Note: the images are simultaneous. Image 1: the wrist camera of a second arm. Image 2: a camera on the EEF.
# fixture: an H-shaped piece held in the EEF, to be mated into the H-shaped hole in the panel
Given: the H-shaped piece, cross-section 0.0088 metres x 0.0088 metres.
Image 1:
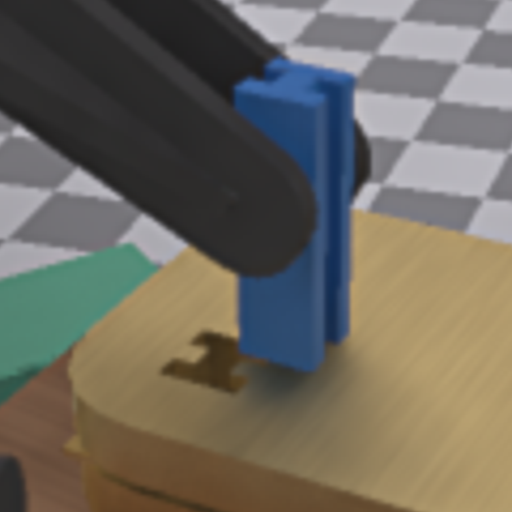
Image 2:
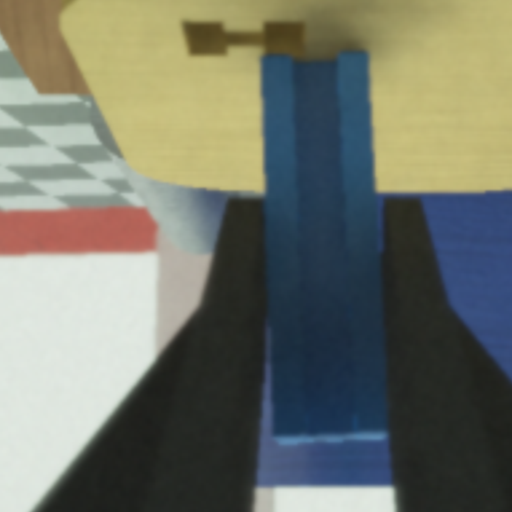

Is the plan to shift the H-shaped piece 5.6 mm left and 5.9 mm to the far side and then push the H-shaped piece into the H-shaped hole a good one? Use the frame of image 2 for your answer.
No. That move goes the wrong way. Swing the H-shaped piece's back end 3° left, pivoting on its tip. Shift the H-shaped piece 5.6 mm left and 5.9 mm to the near side. Then guide it straight in.
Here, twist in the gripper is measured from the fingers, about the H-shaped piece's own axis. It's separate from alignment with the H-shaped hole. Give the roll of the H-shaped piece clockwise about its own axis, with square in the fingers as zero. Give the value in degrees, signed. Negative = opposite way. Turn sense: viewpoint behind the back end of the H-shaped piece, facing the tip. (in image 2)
0
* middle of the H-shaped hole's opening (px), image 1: [219, 361]
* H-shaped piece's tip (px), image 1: [294, 345]
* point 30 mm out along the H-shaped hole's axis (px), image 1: [202, 100]
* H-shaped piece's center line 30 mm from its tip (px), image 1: [295, 81]
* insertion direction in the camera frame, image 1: [0.02, 0.84, 0.54]
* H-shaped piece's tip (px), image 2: [314, 65]
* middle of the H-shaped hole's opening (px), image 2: [244, 39]
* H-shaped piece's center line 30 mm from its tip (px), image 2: [330, 437]
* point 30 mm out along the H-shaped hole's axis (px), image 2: [239, 428]
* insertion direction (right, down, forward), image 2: [0.00, -0.97, 0.25]
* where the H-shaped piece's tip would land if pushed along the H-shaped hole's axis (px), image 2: [314, 60]
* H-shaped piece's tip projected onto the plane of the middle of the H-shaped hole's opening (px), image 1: [294, 348]
